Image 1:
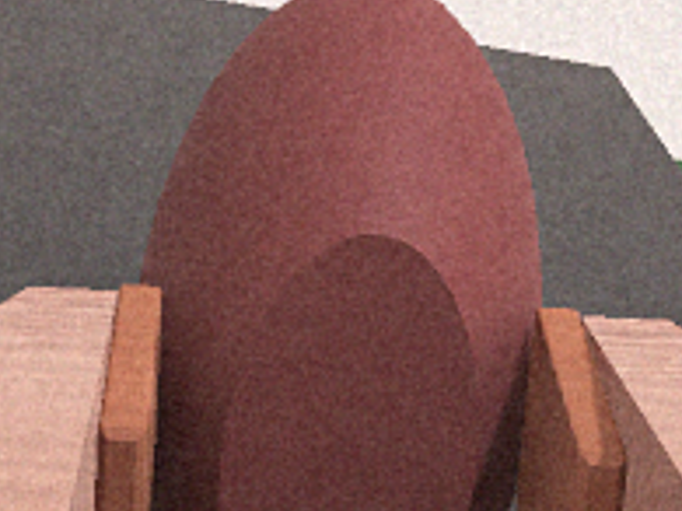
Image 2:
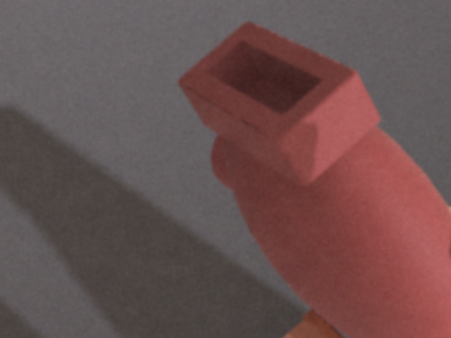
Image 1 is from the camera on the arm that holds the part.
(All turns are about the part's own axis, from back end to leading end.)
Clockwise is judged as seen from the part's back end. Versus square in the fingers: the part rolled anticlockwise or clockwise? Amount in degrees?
3° clockwise

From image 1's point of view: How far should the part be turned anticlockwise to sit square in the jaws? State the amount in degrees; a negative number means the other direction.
3

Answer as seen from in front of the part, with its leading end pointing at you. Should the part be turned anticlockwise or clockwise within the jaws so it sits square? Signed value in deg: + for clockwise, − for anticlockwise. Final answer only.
3

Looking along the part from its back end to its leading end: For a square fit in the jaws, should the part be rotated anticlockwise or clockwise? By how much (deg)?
3° anticlockwise
